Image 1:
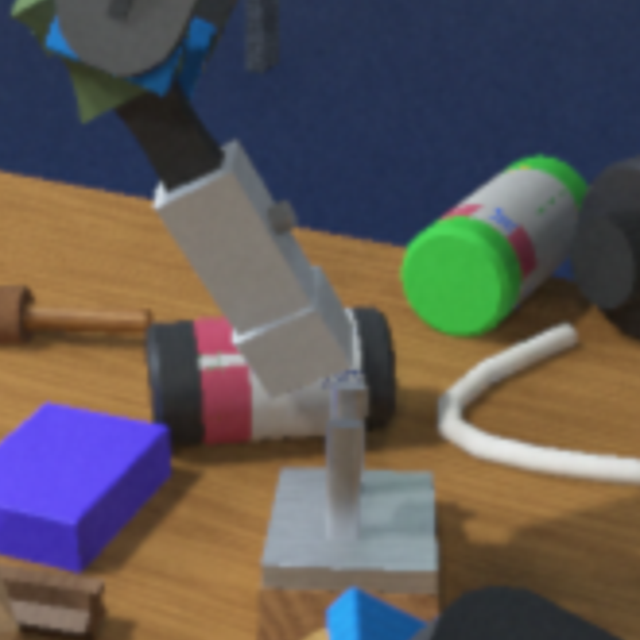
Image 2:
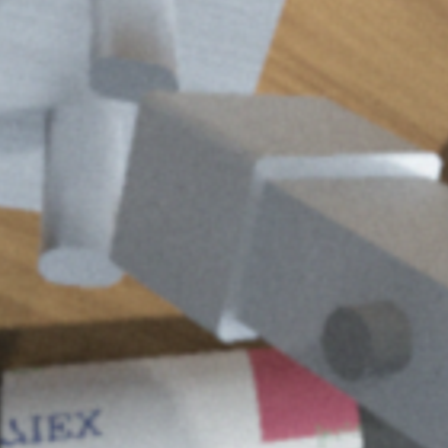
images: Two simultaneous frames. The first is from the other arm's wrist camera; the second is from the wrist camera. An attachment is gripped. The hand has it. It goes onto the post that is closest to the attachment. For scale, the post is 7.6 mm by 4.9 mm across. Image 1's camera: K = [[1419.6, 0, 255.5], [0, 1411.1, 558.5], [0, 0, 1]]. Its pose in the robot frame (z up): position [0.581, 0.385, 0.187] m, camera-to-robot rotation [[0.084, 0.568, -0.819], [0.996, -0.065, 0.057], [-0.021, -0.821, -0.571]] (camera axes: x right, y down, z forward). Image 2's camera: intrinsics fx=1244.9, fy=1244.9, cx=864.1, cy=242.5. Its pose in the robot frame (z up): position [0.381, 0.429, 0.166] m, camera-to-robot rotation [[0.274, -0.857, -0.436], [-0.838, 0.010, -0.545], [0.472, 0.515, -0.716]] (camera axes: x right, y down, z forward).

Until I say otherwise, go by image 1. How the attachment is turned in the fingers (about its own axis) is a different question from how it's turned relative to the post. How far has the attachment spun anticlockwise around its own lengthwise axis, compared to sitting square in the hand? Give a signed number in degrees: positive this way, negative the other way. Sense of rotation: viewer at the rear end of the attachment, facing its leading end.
-14
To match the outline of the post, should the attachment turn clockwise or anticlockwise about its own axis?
Anticlockwise
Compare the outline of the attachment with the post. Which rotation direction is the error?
Clockwise
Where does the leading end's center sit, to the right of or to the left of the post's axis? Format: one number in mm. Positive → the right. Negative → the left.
-7.0
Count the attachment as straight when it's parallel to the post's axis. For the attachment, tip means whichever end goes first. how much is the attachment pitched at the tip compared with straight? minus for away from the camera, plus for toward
-17°
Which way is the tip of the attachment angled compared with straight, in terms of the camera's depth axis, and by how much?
Away from the camera, 17°
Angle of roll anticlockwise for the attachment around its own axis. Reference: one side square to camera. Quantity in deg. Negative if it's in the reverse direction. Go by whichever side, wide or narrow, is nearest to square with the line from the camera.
-20
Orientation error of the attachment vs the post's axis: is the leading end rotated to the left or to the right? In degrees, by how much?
27° right
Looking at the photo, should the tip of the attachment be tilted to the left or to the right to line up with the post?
To the left.
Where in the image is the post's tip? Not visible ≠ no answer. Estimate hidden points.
(345, 423)
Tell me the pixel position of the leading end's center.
(312, 361)
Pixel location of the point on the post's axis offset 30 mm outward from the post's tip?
(348, 282)
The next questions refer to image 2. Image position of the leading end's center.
(224, 176)
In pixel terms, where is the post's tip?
(133, 82)
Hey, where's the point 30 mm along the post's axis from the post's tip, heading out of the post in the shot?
(140, 289)
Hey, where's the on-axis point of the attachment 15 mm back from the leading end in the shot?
(331, 240)
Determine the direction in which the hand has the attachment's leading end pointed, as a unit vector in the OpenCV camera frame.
[-0.83, -0.39, 0.41]
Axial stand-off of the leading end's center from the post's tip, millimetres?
13.5 mm
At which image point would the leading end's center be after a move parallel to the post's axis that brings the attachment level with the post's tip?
(215, 94)
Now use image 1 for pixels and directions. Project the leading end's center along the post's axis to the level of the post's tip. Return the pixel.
(311, 423)
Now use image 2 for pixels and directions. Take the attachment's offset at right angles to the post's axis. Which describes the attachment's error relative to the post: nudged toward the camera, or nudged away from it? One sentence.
It's nudged away from the camera.
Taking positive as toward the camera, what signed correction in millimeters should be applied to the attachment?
+1.4 mm
